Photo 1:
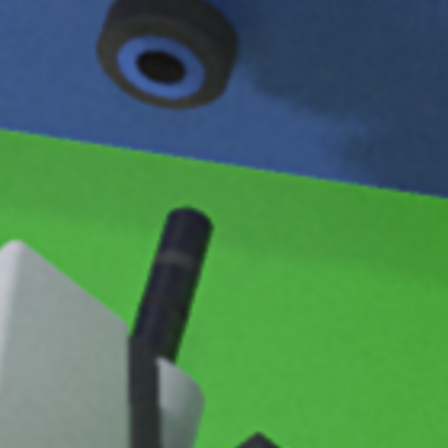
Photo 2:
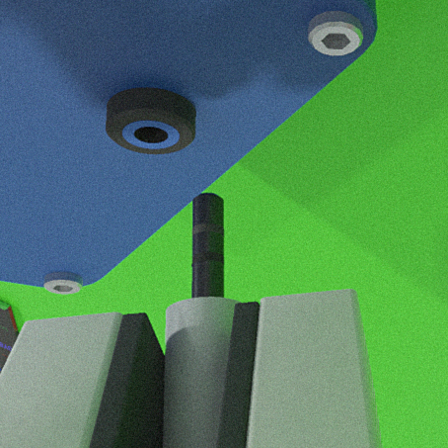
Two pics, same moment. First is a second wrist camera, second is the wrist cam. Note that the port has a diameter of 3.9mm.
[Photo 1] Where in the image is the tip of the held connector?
[191, 217]
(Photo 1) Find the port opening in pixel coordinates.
[161, 67]
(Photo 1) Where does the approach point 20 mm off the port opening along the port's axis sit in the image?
[85, 293]
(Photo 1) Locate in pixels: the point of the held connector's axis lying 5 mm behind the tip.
[174, 275]
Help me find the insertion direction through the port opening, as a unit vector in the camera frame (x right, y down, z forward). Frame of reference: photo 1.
[0.26, -0.65, 0.71]
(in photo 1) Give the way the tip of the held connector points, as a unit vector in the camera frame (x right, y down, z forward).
[0.26, -0.66, 0.70]
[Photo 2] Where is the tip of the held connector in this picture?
[208, 197]
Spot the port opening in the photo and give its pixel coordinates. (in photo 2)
[151, 134]
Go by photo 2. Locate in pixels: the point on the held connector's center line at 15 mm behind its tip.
[208, 319]
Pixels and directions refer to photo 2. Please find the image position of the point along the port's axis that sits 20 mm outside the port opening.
[144, 291]
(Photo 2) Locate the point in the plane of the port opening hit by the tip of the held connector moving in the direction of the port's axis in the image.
[209, 131]
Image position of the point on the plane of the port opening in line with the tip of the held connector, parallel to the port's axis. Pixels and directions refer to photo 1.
[219, 122]
